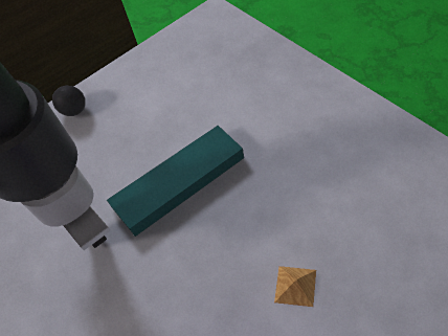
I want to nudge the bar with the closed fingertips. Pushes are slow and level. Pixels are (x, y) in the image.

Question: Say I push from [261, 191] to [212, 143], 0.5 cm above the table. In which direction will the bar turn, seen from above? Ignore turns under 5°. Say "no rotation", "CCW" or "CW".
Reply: CCW
